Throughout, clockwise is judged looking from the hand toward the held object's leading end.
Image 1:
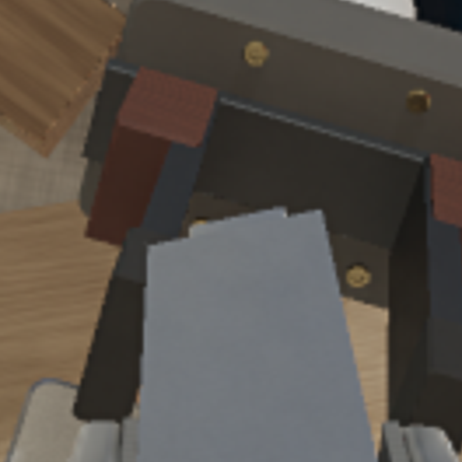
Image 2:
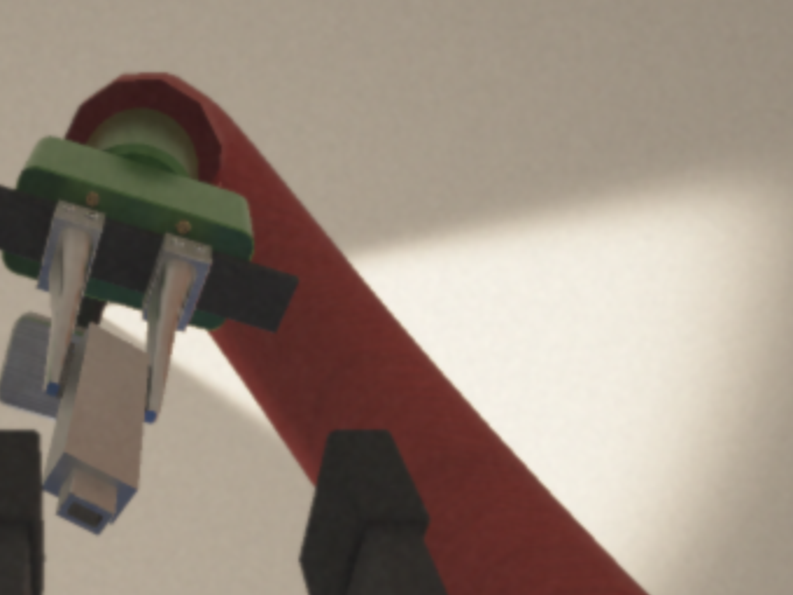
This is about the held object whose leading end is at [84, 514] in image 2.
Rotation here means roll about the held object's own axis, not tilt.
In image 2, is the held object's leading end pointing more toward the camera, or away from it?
toward
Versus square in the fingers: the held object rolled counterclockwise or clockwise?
counterclockwise
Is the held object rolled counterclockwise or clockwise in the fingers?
counterclockwise
